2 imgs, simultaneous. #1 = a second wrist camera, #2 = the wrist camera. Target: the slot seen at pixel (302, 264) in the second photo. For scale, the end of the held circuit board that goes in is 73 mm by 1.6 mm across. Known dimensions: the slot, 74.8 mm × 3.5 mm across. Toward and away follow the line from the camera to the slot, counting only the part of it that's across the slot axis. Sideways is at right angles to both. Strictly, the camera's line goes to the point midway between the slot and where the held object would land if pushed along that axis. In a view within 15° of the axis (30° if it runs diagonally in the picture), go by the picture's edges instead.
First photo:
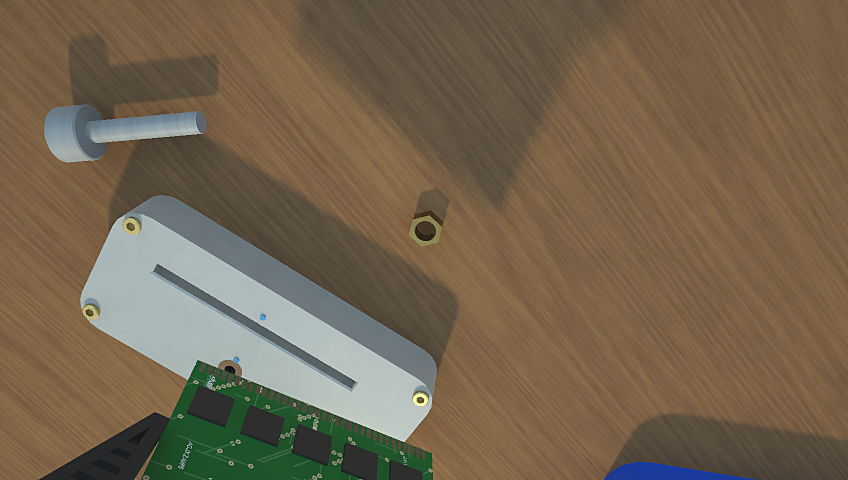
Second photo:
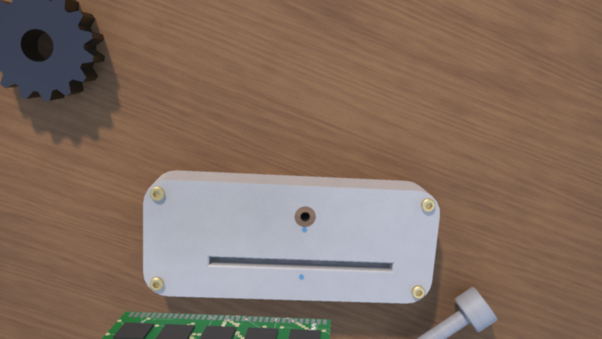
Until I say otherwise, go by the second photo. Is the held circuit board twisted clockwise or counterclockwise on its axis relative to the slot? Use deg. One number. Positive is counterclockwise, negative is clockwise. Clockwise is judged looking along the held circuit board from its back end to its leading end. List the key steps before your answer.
Across its leading end, its midline runs from (130, 313) to (326, 321)
Matched to the slot, that would run from (129, 307) to (326, 326)
So it's rolled about 4° counterclockwise
Answer: 4

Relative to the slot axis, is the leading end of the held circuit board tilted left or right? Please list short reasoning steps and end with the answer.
Leading end at (226, 317)
10 mm back along its center line: (220, 331)
If it were straight, that would be at (224, 331)
The difference has a component of 4.4 px left
At about 3.03 px/mm, that's 4.4 / 3.03 = 1.5 mm
Its back end leans asin(1.5 / 10) = 9° that way, so its leading end points right
Answer: Right

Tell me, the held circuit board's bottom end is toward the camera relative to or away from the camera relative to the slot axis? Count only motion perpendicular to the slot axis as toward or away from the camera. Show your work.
The second photo: leading end at (226, 317), slot at (302, 264)
The first photo: leading end at (319, 410), slot at (256, 328)
Let g be the gap along the axis, d the offset away from the second photo's camera, and s the offset to the right in the second photo
s ≈ -28.4 mm
In the second photo it looks 13.3 mm out along the axis: 0.38 g + 0.91 d + 0.16 s = 13.3
In the first photo it looks 9.8 mm out along the axis: 0.59 g - 0.8 d + 0.07 s = 9.8
Solving: g = 29.7 mm, d = 7.2 mm
Answer: Away
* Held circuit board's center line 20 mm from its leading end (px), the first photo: (309, 463)
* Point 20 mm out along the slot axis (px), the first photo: (233, 362)
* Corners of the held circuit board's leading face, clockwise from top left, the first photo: (203, 361), (427, 450), (425, 454), (201, 365)
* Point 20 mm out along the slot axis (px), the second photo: (305, 284)
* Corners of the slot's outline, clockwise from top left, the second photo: (209, 257), (393, 263), (392, 271), (209, 265)
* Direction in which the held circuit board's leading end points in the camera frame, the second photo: [0.09, -0.20, 0.98]
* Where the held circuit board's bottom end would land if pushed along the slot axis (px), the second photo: (231, 282)
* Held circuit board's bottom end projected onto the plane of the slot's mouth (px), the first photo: (342, 353)
